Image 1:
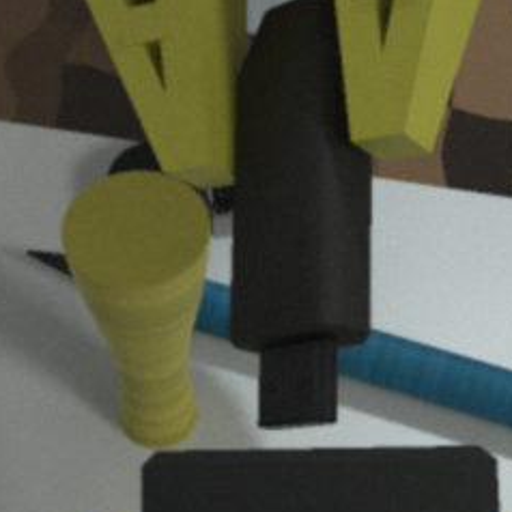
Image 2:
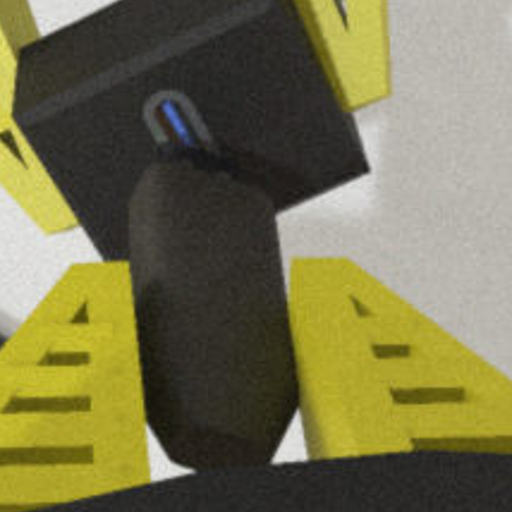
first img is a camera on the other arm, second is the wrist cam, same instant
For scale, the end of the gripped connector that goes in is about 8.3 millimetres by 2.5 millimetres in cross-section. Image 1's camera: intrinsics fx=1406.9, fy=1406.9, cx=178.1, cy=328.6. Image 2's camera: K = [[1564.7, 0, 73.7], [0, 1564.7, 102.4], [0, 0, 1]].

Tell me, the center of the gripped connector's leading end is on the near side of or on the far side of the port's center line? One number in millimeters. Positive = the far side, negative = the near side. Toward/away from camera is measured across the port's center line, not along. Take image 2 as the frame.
1.3

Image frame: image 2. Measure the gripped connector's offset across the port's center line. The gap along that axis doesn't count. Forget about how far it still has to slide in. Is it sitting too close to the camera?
No

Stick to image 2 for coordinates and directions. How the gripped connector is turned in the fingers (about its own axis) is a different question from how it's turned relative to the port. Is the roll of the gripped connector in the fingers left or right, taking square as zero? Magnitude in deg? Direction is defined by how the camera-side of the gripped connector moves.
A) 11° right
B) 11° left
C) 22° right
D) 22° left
C

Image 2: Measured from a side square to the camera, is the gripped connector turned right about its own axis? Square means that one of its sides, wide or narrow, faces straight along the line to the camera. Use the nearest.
Yes

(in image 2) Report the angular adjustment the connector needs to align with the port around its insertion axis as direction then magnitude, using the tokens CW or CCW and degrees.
CW 40

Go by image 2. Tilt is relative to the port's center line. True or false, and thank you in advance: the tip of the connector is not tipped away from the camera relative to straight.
True

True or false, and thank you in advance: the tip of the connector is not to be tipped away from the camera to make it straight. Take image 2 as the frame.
False

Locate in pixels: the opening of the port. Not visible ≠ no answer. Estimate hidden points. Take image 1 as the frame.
(308, 452)

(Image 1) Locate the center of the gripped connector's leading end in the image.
(296, 426)

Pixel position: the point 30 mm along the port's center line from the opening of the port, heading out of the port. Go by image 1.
(297, 101)

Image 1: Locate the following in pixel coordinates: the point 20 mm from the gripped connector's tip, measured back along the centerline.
(301, 197)

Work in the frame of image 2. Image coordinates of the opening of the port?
(182, 136)

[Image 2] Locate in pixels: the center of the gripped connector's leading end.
(198, 159)

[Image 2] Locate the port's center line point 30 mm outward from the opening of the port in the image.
(202, 323)

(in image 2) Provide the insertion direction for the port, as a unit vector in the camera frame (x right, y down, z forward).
[0.01, -0.46, 0.89]

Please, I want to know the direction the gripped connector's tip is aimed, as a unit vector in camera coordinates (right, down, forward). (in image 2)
[0.03, -0.54, 0.84]

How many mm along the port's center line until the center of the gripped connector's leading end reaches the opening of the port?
2.3 mm

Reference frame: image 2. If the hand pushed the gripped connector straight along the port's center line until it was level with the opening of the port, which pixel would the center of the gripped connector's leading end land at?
(197, 147)

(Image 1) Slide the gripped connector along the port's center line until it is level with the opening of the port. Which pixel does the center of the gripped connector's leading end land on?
(297, 453)

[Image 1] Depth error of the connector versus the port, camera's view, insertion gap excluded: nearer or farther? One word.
farther

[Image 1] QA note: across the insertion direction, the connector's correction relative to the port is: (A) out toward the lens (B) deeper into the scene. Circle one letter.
A
